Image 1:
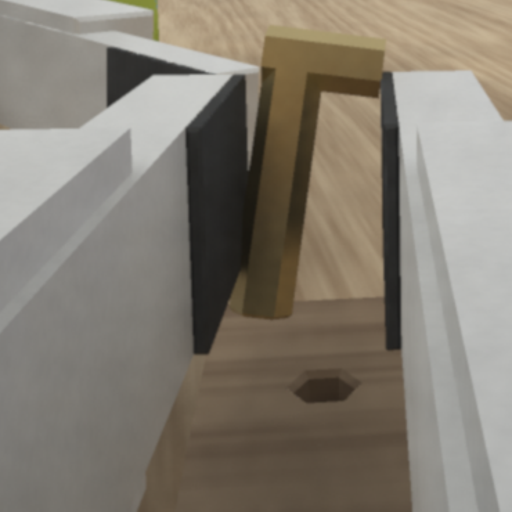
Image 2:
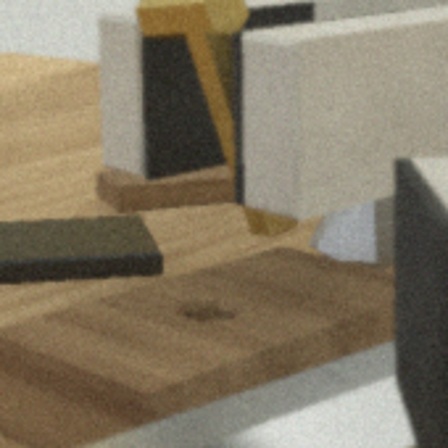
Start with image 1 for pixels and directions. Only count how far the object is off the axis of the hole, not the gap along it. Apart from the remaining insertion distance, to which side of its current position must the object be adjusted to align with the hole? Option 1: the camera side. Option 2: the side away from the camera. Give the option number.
2
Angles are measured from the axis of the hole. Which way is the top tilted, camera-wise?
Away from the camera.
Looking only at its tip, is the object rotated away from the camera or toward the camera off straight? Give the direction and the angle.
Toward the camera, 16°
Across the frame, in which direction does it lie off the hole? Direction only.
left
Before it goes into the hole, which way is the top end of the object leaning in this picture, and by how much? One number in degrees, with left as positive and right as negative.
-9°
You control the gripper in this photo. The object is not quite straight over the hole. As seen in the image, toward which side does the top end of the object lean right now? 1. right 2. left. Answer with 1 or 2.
1
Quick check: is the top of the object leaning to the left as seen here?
No.
